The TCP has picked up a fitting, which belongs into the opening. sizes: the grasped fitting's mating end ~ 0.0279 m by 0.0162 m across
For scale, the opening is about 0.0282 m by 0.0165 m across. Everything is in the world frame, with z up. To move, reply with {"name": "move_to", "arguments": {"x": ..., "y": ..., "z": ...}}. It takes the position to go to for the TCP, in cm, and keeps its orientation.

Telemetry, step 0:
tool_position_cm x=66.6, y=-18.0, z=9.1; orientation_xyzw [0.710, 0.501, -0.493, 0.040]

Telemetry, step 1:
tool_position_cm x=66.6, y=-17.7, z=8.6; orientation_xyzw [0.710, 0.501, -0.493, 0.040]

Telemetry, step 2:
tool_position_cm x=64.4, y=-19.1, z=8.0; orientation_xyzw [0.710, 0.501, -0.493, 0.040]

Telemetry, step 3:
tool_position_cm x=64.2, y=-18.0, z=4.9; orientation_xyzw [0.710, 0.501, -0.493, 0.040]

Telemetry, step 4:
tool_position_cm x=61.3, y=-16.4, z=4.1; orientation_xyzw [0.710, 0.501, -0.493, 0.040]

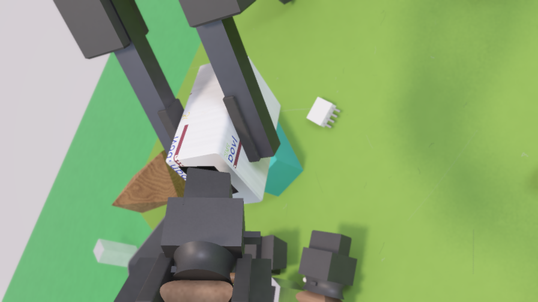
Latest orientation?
[0.710, 0.501, -0.493, 0.040]
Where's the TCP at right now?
x=61.3, y=-16.4, z=4.1
